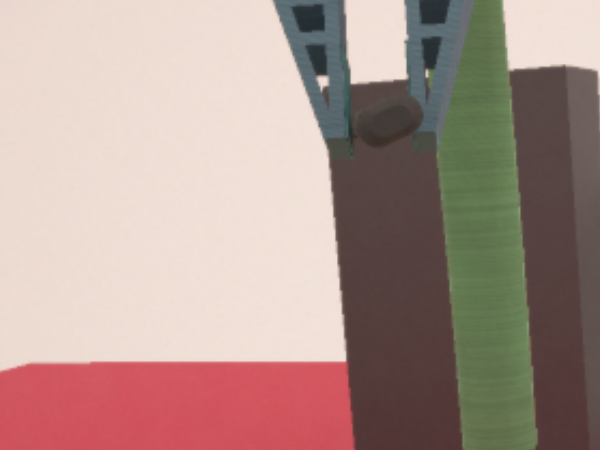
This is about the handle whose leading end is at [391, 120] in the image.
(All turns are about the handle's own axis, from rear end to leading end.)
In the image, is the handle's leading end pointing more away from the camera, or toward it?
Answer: toward

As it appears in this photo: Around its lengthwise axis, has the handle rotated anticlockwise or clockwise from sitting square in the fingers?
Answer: anticlockwise

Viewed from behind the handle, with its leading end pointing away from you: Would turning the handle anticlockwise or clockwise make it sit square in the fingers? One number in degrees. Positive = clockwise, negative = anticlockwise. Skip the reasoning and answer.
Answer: -21.8
